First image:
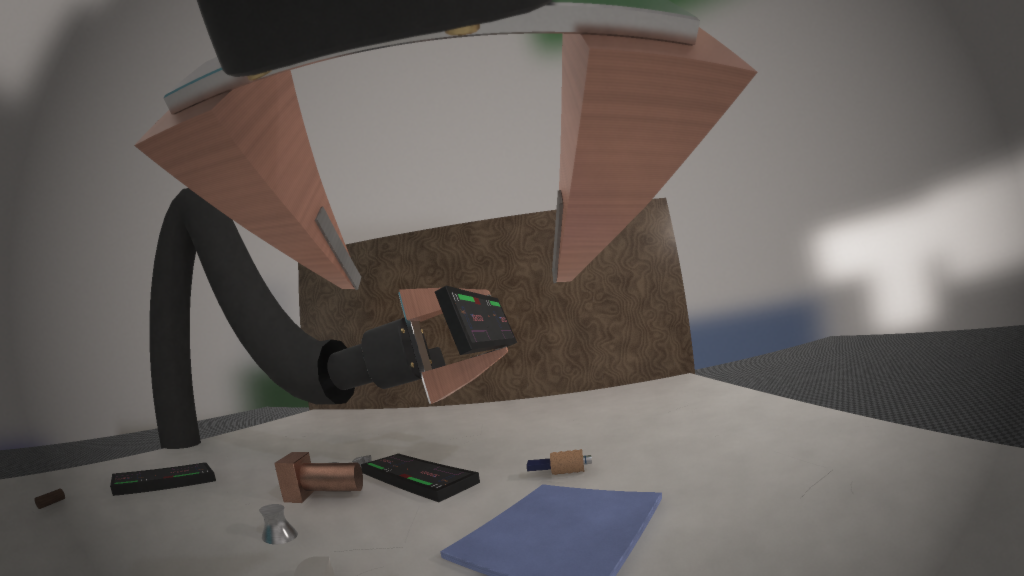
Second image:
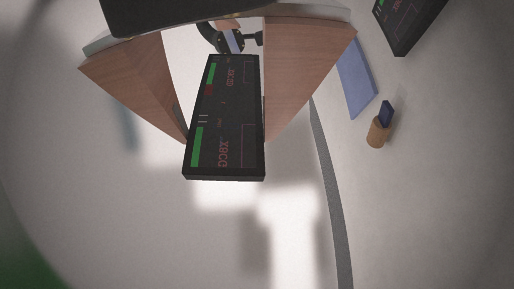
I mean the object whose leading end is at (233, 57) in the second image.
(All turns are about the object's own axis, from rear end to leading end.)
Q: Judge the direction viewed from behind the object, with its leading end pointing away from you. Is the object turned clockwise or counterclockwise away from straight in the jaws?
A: clockwise
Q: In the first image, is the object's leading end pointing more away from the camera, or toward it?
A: toward
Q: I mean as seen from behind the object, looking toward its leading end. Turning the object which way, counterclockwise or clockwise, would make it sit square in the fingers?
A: counterclockwise
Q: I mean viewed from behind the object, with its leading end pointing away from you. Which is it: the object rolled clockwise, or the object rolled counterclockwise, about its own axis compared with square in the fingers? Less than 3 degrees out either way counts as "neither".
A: clockwise
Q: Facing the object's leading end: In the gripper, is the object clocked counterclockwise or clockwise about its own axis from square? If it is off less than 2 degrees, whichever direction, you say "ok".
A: counterclockwise
